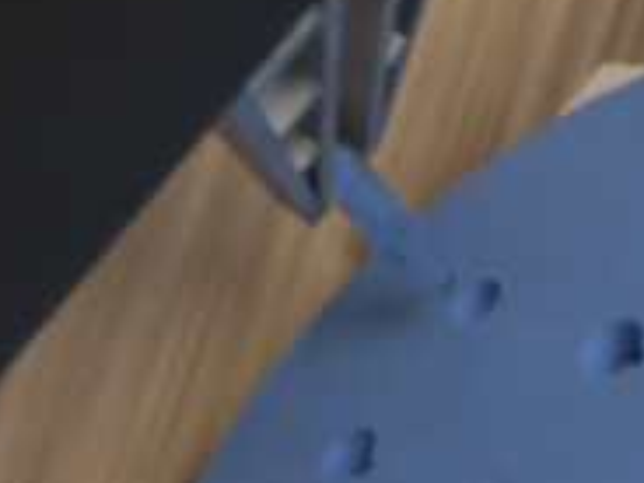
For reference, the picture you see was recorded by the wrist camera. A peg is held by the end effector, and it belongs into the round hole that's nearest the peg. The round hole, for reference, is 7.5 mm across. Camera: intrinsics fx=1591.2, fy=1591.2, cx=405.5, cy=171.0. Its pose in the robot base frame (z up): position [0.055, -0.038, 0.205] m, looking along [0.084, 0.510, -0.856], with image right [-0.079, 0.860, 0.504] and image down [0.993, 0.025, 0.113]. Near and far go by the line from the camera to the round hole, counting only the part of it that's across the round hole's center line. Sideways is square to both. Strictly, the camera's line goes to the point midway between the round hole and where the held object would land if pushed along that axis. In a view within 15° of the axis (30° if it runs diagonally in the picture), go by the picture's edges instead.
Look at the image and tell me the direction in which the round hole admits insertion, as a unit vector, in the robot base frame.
[0.67, 0.74, 0.00]

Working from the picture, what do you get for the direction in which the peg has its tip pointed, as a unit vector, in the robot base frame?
[0.67, 0.74, 0.00]

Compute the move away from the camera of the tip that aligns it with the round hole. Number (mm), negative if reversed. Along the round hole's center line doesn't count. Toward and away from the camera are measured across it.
1

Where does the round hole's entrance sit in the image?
(475, 302)

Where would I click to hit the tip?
(444, 289)

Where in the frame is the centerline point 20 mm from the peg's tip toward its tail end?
(347, 179)

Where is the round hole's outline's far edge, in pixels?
(465, 291)

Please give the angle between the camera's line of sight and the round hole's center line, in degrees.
59°

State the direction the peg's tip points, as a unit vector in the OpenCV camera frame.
[0.59, 0.68, 0.44]

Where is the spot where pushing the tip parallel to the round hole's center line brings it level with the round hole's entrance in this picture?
(466, 314)
